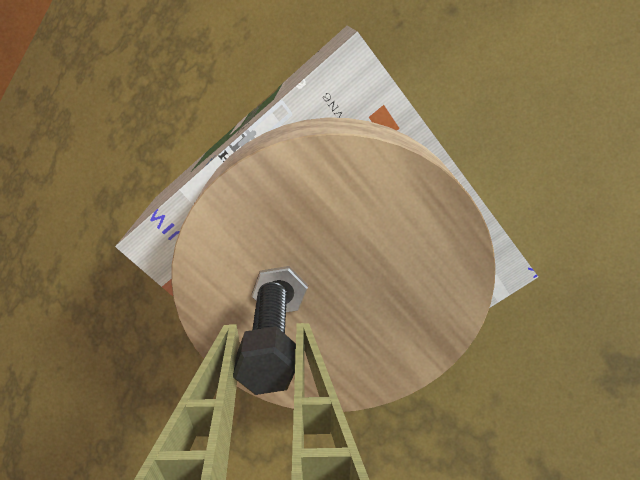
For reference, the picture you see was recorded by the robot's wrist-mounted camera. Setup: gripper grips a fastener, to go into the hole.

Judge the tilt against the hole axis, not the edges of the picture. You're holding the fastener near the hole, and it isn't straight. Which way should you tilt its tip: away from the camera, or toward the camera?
away
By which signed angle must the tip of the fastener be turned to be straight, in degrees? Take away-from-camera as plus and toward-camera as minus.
+1.7°
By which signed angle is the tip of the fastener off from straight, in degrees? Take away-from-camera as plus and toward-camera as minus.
-1.7°
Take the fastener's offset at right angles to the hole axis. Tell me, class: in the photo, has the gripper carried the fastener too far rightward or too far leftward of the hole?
It has carried it too far leftward.
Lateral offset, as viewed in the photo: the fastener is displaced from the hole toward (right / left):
Left
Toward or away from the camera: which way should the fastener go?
Away from the camera
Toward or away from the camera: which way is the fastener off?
Toward the camera
